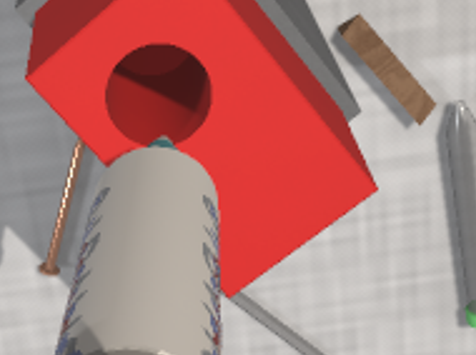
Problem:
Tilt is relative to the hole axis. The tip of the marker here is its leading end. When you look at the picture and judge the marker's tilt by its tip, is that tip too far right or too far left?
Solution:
The tip is too far right.
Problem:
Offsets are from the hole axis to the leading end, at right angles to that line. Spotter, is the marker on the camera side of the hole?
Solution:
No
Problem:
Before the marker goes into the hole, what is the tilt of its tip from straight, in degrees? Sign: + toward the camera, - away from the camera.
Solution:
-6°
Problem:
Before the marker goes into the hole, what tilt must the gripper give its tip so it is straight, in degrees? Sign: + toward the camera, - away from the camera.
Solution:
+6°
